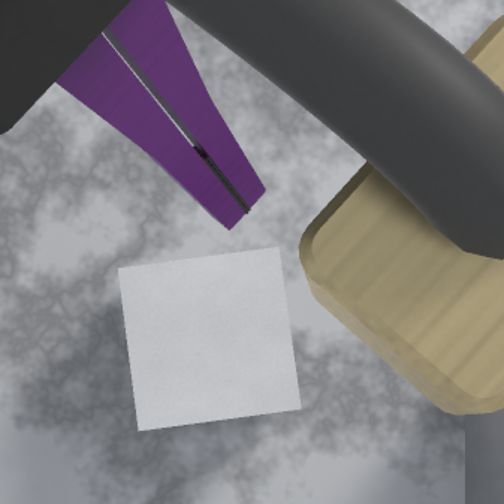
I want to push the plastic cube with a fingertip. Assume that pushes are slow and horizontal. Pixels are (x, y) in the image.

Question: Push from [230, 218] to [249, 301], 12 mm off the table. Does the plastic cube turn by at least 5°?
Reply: Yes.
